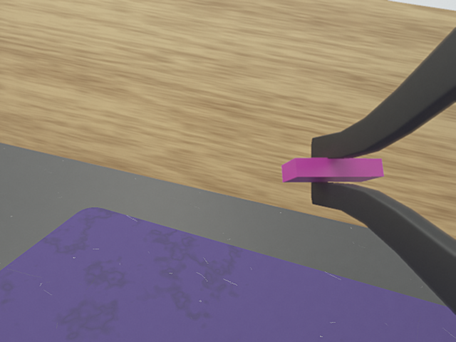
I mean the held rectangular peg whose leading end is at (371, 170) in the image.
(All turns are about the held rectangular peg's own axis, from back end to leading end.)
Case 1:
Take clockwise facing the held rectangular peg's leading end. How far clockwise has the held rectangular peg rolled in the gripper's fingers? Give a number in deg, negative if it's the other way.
11
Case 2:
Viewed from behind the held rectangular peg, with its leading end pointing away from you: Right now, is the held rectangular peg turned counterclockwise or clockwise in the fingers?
counterclockwise
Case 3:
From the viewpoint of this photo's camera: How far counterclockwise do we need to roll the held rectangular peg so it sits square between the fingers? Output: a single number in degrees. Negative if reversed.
-11
